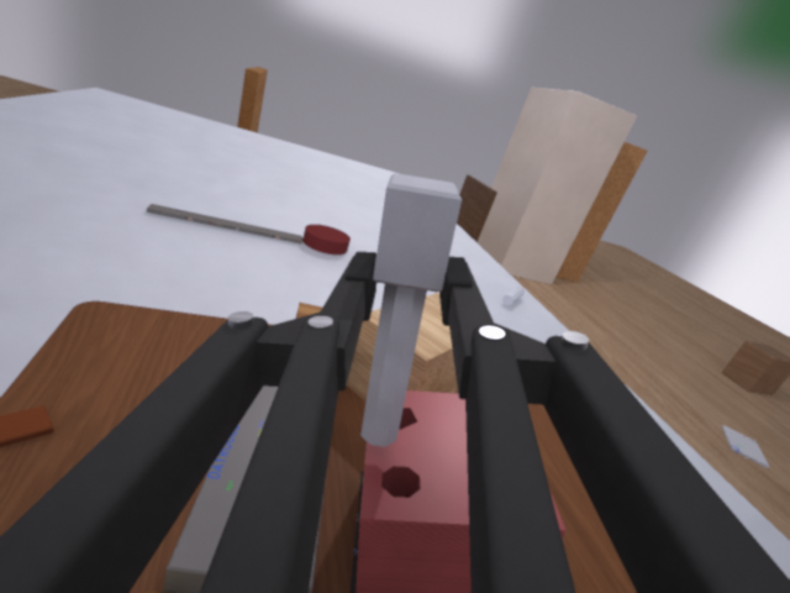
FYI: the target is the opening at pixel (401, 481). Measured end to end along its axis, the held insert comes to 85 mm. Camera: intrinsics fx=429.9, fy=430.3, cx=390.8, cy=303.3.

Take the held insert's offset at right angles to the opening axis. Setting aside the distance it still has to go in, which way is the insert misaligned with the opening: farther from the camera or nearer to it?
Farther
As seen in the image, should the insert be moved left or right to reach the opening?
Right
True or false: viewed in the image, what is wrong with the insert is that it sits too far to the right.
False
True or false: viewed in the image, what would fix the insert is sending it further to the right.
True
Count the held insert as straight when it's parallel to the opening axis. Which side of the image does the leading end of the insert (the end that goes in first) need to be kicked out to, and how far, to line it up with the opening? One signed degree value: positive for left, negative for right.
-5°
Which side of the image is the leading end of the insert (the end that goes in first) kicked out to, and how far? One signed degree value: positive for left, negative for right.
5°
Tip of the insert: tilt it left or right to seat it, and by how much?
Right by 5°
